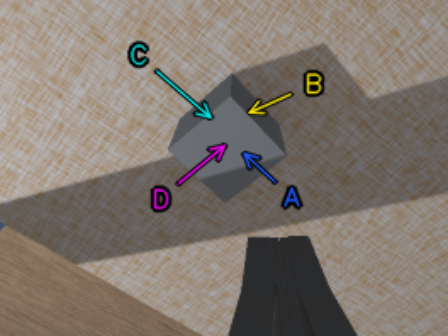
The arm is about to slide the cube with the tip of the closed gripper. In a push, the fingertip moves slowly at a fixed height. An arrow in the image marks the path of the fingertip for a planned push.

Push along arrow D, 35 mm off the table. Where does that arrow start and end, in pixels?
From (178, 183) to (224, 146)

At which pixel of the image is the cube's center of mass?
(228, 135)

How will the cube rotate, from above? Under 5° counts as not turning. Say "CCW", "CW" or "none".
none
